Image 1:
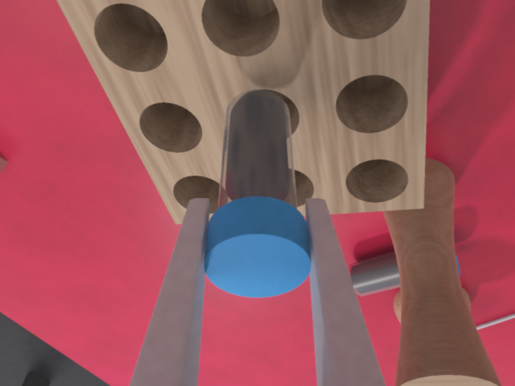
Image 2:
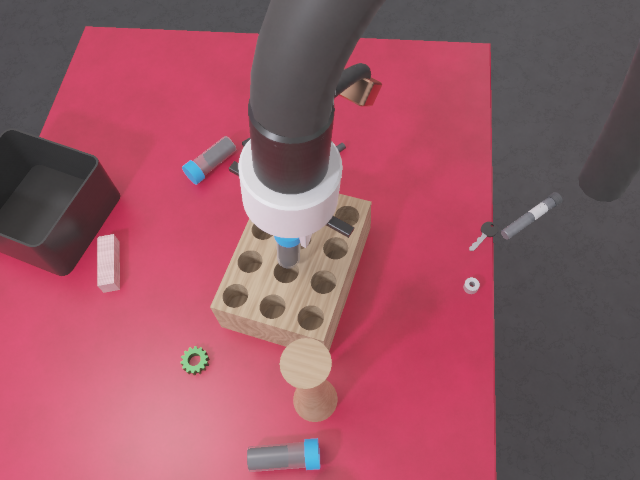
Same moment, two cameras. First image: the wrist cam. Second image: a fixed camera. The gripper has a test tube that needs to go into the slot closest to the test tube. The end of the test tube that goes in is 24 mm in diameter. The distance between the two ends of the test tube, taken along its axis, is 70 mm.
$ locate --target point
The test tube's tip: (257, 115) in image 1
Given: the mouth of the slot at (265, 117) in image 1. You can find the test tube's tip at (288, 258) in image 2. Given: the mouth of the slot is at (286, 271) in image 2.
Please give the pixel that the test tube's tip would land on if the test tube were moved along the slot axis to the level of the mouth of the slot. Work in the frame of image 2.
(289, 263)
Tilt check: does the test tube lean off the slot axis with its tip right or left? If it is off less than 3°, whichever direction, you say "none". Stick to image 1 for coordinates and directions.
Left
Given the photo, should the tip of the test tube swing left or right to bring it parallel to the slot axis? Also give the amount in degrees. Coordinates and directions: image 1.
Right, 6°
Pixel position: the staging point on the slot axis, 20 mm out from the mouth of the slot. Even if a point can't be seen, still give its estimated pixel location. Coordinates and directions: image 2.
(284, 263)
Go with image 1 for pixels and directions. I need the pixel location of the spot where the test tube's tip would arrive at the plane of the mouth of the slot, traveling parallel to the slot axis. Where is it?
(260, 97)
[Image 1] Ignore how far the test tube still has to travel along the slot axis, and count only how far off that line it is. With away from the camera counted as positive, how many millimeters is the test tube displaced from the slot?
-10 mm
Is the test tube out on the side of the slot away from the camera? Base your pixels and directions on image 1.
No
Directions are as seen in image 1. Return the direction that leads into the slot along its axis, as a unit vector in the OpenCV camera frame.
[0.11, -0.72, 0.68]
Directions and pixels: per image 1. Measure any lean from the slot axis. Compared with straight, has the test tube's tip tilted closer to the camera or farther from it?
Farther from the camera.
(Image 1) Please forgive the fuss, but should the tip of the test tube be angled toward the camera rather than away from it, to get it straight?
Yes
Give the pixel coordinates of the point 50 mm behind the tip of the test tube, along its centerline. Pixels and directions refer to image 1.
(257, 214)
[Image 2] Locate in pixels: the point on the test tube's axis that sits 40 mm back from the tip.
(288, 241)
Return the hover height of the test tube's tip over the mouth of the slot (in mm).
12 mm
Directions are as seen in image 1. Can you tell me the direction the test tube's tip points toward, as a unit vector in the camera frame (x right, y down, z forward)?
[0.00, -0.71, 0.71]
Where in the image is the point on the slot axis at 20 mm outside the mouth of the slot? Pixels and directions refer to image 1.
(260, 150)
